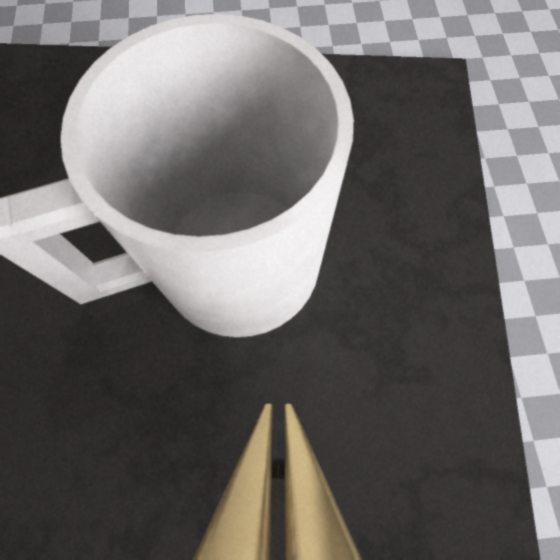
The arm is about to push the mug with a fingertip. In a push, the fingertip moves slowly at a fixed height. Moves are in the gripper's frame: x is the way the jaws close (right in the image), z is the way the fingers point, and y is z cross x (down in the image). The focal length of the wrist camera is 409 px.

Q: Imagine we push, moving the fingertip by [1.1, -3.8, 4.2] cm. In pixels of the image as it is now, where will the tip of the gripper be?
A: [306, 264]

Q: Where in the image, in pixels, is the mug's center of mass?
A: [213, 222]

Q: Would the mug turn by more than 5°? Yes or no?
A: Yes
